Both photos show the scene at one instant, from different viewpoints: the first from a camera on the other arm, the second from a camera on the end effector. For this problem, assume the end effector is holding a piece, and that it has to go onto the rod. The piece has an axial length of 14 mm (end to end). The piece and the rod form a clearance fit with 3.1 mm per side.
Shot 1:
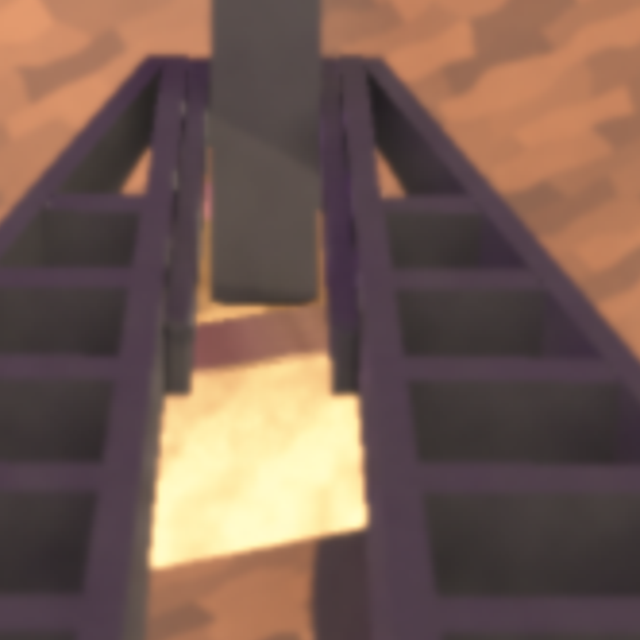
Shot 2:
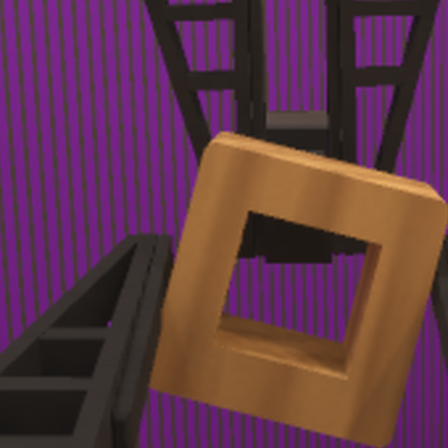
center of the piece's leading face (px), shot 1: (260, 259)
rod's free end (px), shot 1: (262, 286)
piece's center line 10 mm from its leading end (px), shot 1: (259, 382)
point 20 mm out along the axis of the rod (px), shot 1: (260, 535)
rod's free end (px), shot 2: (298, 231)
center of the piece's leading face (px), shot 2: (298, 267)
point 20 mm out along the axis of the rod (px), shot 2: (298, 267)
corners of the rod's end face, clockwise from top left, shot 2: (275, 208), (322, 208), (322, 255), (275, 255)
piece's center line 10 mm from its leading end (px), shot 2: (298, 286)
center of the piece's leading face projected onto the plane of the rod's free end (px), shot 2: (298, 267)
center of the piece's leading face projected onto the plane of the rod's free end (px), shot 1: (260, 257)
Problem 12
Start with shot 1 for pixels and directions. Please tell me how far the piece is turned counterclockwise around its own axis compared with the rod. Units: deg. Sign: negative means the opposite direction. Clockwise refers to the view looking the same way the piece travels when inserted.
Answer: -14
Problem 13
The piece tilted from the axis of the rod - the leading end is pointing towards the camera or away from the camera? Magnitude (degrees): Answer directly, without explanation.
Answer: 0°
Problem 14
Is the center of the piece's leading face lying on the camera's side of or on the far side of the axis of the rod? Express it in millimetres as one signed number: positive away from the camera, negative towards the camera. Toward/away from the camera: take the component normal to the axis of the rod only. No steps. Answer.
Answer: 3.9
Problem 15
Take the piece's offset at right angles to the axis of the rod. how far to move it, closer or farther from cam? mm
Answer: closer, 3.9 mm
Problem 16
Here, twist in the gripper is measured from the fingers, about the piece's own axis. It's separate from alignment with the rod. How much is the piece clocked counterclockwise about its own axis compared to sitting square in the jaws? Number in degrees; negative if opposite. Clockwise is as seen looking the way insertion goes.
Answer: -14
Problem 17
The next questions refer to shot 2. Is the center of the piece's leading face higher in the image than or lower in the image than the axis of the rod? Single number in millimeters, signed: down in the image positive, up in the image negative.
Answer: 3.9
